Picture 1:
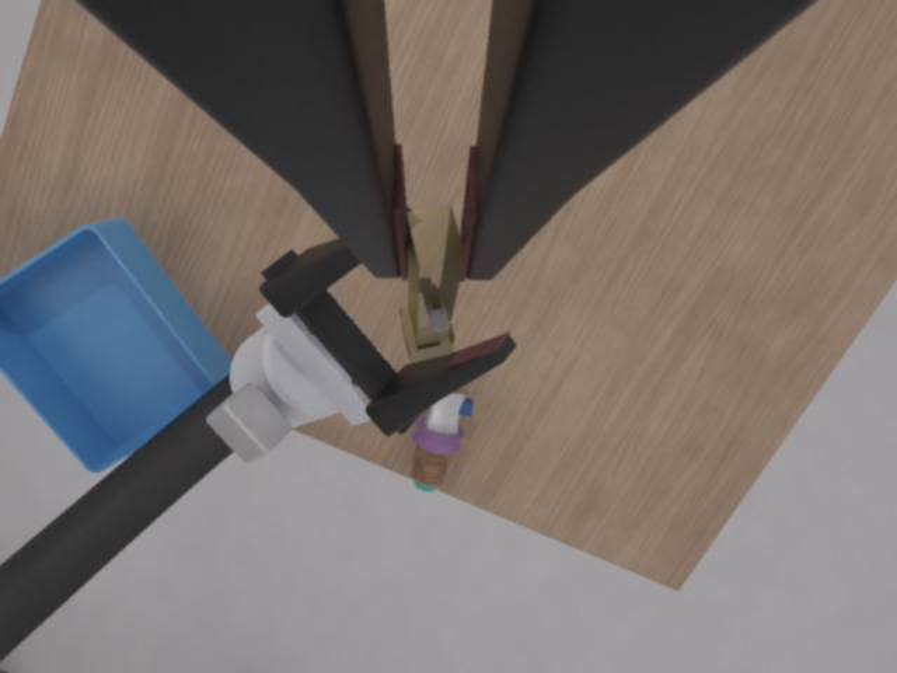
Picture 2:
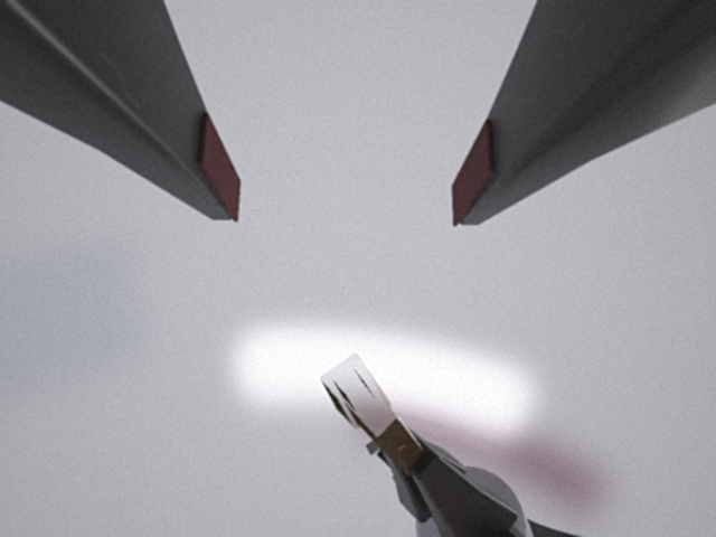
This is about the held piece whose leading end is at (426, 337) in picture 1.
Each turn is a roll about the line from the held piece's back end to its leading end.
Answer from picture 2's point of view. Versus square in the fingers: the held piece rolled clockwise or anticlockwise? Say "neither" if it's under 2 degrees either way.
Clockwise

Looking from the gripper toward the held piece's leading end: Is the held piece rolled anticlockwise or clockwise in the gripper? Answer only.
Anticlockwise

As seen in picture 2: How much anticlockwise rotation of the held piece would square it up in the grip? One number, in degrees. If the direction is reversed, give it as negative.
14
